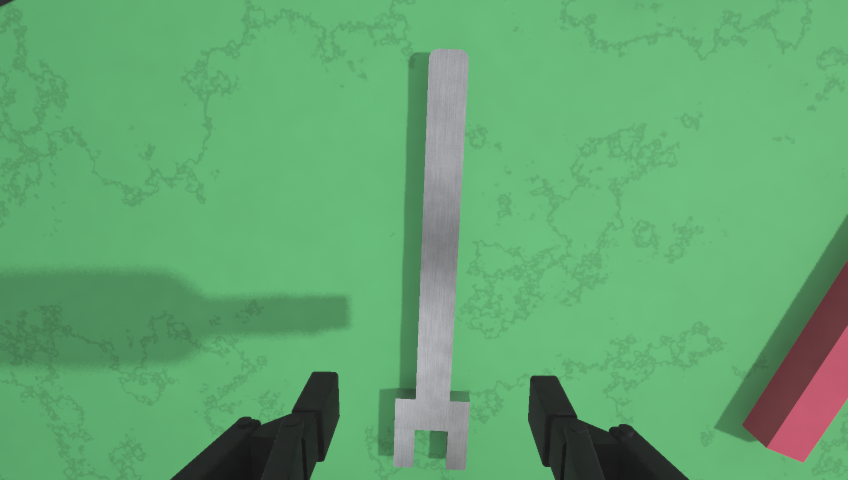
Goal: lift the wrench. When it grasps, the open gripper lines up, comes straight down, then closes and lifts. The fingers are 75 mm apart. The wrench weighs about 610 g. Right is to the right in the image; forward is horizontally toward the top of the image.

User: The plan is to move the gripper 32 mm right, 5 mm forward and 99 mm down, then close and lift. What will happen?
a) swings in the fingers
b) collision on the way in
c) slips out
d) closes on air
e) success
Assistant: b

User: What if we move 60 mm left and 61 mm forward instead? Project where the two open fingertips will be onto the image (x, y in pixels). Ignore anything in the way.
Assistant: (172, 244) and (372, 247)

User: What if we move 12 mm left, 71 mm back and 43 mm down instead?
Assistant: (337, 473) and (481, 477)

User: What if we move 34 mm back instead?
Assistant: (342, 470) and (524, 474)

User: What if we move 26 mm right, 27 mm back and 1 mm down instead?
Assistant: (405, 455) and (589, 459)

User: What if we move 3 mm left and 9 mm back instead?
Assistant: (331, 416) and (519, 420)

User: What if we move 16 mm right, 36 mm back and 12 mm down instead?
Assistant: (383, 454) and (555, 458)

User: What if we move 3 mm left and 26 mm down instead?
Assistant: (343, 363) and (509, 366)

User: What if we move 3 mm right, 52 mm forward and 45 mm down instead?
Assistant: (361, 243) and (521, 244)
